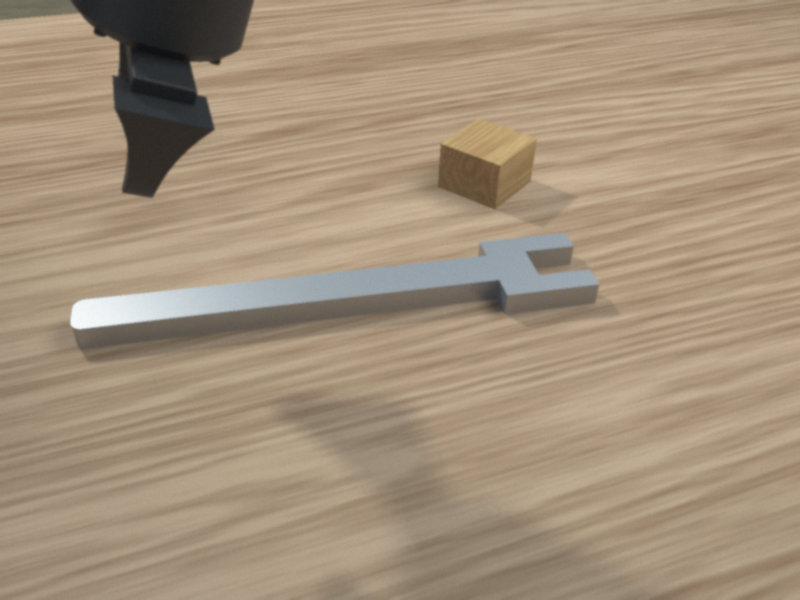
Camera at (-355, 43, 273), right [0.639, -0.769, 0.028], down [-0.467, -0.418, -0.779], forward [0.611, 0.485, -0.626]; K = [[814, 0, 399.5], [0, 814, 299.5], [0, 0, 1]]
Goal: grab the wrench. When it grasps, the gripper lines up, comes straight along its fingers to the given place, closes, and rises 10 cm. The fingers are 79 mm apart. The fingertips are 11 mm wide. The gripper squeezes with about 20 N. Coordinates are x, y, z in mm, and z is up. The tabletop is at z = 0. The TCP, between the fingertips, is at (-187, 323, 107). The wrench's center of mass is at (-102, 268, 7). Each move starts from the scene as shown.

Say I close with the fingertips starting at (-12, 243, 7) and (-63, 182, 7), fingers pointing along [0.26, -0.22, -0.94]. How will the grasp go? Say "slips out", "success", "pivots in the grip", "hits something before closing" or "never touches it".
pivots in the grip

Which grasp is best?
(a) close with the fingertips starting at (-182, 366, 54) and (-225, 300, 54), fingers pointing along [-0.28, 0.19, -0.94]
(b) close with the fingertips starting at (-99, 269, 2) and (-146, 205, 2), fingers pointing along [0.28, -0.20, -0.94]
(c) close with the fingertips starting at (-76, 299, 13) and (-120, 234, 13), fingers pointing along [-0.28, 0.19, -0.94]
(c)

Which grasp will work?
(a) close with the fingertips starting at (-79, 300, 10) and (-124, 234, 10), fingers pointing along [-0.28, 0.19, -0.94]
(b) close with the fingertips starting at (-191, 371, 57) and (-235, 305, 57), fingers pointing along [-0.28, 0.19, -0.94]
(a)

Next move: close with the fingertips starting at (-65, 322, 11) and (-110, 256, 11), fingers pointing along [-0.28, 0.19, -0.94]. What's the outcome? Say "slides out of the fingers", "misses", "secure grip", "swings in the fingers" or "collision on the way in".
secure grip
